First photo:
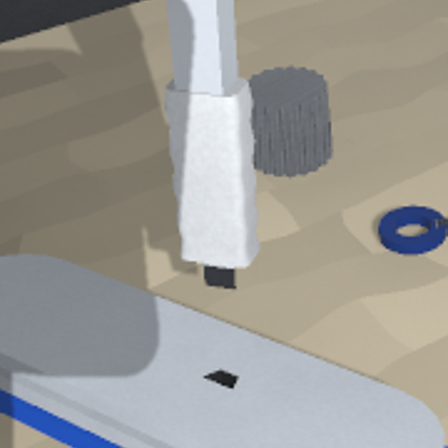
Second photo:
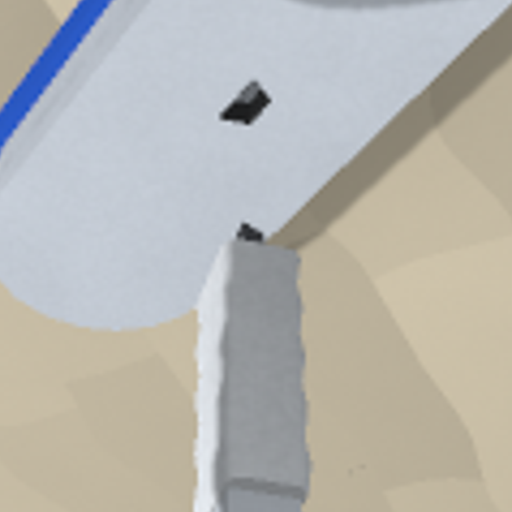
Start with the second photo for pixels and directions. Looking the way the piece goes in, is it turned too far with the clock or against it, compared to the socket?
Against it
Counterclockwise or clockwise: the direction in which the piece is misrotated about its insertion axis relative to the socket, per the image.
counterclockwise
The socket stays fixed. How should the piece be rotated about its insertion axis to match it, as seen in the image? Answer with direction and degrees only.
clockwise 19 degrees
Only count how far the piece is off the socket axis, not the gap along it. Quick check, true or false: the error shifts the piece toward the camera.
False
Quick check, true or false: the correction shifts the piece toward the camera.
True
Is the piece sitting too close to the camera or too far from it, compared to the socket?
Too far
